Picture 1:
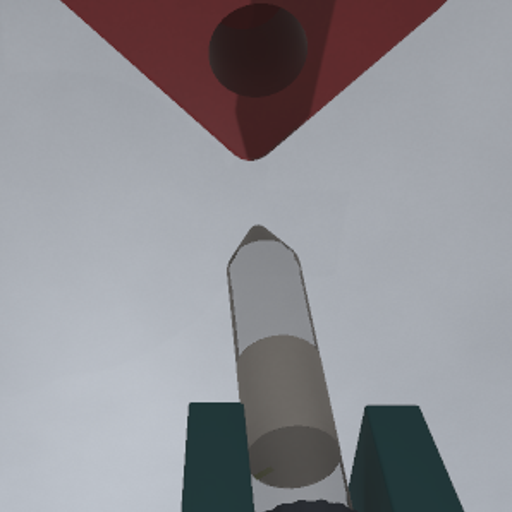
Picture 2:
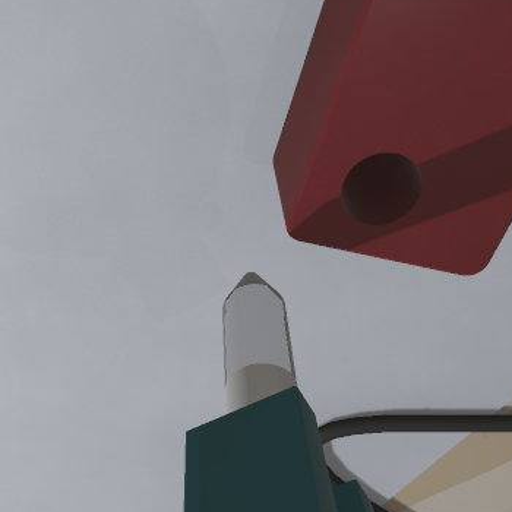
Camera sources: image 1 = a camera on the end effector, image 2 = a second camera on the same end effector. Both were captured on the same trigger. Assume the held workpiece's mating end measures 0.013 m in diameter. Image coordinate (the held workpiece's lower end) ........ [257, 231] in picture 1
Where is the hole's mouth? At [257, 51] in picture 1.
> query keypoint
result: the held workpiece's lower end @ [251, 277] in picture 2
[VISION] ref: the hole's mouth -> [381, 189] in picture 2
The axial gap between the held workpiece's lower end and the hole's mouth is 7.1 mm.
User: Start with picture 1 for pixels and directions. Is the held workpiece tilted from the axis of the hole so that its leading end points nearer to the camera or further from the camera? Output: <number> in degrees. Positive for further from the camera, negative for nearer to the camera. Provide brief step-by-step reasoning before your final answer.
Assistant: If it were straight, the held workpiece would be seen about 35° from end-on
It's seen about 36° from end-on
Its tail end leans 36 - 35 = 1° further from the camera, so its leading end points nearer to the camera
Answer: -1
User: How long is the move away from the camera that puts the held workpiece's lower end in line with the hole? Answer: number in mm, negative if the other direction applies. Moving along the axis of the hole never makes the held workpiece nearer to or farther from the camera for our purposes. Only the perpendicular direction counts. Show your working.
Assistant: Picture 1: leading end at [257, 231], hole at [257, 51]
Picture 2: leading end at [251, 277], hole at [381, 189]
Let g be the gap along the axis, d the offset away from picture 1's camera, and s the offset to the right in picture 1
s ≈ -5.5 mm
In picture 1 it looks 32.0 mm out along the axis: 0.39 g + 0.92 d + 0.04 s = 32.0
In picture 2 it looks -32.4 mm across the axis (right is positive): -0.97 d + 0.23 s = -32.4
Solving: g = 6.9 mm, d = 32.1 mm
Answer: -32.1
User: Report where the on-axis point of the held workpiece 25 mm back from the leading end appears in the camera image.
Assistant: [271, 319]
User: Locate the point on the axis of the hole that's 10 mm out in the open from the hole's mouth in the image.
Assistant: [263, 76]
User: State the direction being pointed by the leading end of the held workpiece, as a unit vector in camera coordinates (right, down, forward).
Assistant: [-0.02, -0.61, 0.80]
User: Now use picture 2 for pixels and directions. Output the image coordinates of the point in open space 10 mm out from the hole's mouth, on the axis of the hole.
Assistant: [391, 212]
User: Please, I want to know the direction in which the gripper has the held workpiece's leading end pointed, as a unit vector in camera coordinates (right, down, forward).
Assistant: [0.03, -0.59, 0.80]
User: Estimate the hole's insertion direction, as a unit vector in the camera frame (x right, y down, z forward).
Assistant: [0.02, -0.58, 0.81]
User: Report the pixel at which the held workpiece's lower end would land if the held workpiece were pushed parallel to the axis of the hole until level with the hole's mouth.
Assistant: [249, 260]
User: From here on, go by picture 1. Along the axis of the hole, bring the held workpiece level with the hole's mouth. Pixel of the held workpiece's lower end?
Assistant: [254, 211]
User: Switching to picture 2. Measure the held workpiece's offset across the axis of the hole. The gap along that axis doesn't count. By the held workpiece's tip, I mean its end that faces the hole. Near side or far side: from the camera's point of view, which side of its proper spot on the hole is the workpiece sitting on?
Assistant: Far side
